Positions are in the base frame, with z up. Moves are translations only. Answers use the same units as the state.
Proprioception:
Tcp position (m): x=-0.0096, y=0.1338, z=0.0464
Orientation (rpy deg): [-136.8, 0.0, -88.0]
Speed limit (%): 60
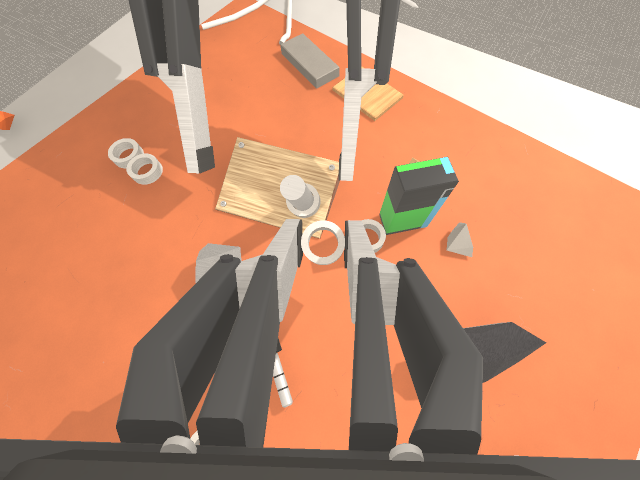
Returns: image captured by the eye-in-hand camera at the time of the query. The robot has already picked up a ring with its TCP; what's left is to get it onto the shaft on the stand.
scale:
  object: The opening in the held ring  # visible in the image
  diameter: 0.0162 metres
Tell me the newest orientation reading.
[-136.8, 0.0, -88.0]
